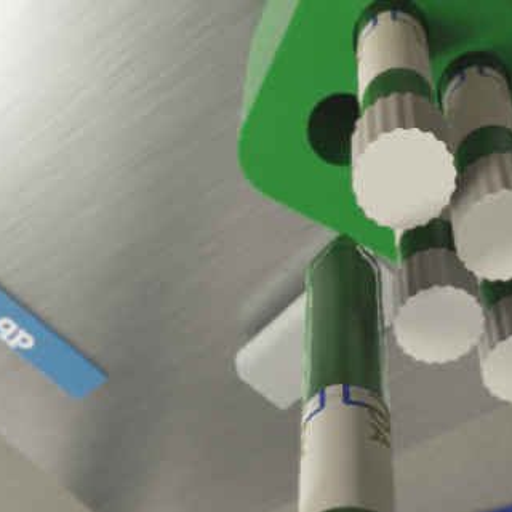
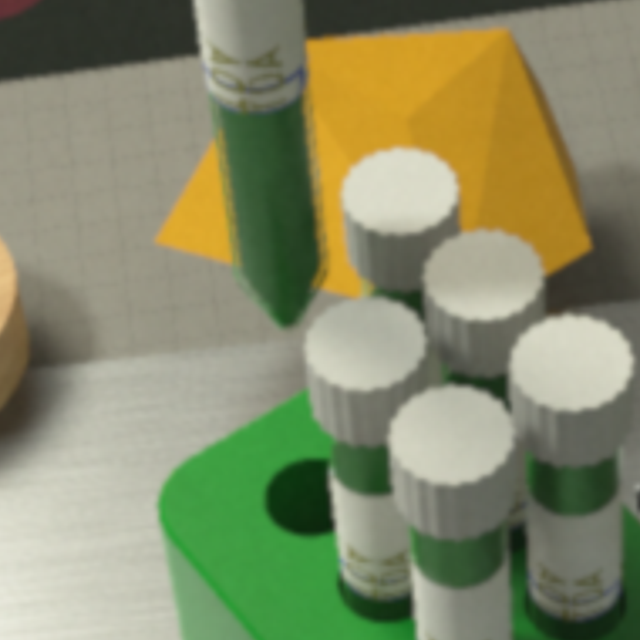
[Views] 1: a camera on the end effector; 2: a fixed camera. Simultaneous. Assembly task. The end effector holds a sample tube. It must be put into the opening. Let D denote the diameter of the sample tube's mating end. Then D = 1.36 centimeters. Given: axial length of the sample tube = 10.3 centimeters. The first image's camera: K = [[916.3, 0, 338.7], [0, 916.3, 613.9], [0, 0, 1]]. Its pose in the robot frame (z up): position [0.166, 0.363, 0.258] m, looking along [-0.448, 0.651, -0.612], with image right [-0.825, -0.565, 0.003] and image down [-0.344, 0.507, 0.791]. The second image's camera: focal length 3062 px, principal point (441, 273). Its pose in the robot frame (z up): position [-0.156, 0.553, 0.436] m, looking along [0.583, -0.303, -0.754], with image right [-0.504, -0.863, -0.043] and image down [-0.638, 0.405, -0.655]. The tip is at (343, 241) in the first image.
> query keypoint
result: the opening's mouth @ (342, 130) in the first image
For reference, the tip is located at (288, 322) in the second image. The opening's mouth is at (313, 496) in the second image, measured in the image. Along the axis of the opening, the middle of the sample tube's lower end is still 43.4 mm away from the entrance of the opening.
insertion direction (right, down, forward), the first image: [0.00, -0.79, 0.61]
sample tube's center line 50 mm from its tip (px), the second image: (258, 81)
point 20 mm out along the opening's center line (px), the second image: (303, 417)
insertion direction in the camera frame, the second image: [0.04, 0.66, 0.75]
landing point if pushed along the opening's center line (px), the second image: (310, 500)
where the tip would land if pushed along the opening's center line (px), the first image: (342, 134)
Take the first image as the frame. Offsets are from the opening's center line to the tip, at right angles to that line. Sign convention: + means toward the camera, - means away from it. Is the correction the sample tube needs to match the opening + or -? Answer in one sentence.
The correction is +.
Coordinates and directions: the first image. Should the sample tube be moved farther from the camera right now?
No
